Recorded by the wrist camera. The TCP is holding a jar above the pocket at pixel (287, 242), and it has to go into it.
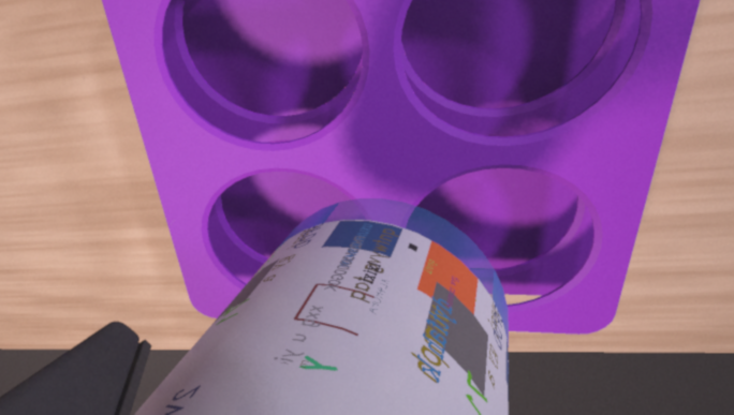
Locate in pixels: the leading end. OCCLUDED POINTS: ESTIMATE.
(383, 303)
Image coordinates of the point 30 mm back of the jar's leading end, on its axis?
(353, 379)
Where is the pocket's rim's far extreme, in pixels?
(282, 301)
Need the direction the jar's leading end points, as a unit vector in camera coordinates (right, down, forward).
[0.37, -0.30, 0.88]
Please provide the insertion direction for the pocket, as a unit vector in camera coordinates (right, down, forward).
[0.17, -0.53, 0.83]
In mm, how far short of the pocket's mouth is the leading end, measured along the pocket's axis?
48 mm
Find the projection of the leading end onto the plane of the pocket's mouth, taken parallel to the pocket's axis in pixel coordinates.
(385, 194)
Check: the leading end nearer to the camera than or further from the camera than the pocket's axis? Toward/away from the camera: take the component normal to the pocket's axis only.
nearer
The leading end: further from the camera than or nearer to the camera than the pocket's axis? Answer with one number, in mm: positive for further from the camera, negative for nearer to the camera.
-27
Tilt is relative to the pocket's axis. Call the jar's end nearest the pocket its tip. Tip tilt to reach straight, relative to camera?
12.5° toward the camera.
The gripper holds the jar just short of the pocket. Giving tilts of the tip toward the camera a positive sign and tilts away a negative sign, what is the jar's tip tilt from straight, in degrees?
-12.5°
